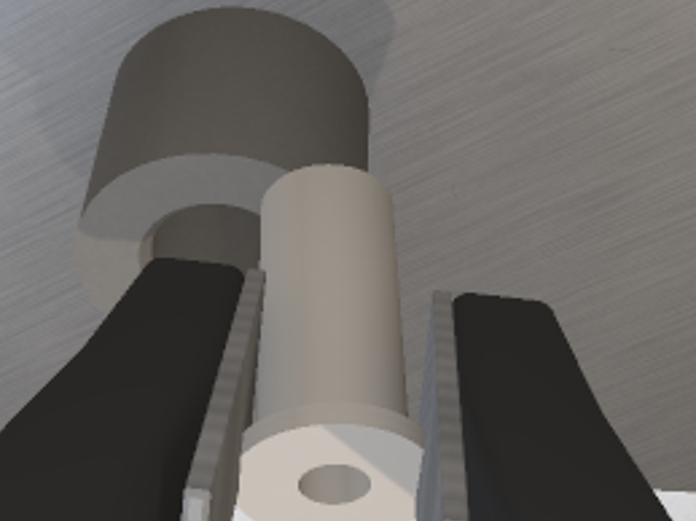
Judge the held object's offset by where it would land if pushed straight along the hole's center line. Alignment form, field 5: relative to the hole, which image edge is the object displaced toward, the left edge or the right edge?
Right edge

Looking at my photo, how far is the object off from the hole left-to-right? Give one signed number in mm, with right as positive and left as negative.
+10.2 mm

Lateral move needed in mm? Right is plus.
-10.2 mm

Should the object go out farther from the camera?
Yes

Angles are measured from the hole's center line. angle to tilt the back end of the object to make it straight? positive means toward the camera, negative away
+5.5°

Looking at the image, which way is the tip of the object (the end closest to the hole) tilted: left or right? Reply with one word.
left

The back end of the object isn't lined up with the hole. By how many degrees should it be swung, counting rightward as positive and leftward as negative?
-4.3°
